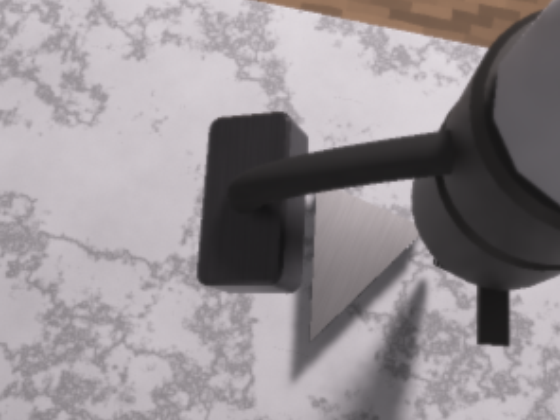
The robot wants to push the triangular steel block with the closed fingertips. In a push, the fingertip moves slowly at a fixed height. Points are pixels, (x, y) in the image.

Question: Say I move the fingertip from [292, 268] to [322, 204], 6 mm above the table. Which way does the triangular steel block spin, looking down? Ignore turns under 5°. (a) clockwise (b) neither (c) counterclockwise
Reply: a
